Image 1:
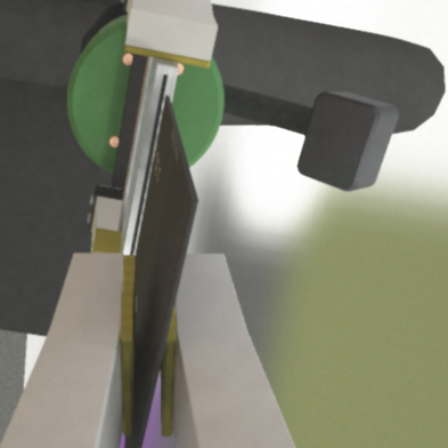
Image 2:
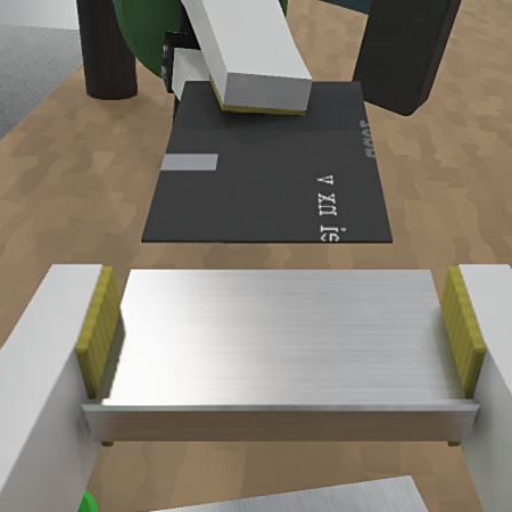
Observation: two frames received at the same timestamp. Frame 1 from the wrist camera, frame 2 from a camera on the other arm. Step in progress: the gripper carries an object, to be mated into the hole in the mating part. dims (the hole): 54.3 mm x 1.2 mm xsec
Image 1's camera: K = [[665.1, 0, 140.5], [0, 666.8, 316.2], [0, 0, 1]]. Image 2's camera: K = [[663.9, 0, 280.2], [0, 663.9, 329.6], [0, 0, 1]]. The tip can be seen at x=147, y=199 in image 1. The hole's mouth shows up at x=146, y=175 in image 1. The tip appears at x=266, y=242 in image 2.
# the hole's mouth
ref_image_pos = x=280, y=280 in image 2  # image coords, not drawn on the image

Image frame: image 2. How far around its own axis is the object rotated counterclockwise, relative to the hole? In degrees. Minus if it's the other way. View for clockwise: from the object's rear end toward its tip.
0
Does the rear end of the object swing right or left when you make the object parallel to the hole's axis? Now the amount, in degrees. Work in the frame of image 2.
0 deg
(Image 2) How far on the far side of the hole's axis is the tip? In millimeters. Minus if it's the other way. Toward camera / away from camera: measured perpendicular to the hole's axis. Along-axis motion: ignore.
-1
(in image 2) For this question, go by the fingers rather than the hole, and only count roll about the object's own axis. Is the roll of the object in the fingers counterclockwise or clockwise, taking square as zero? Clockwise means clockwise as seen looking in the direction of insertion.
Clockwise
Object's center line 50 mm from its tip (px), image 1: x=151, y=275
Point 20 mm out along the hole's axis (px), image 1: x=147, y=197
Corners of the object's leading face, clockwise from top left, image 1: x=164, y=100, x=168, y=101, x=131, y=287, x=128, y=286
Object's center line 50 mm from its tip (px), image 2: x=270, y=135
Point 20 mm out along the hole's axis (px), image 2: x=280, y=225
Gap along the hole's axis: 13 mm
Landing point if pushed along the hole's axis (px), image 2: x=265, y=278
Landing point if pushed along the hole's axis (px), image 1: x=146, y=186
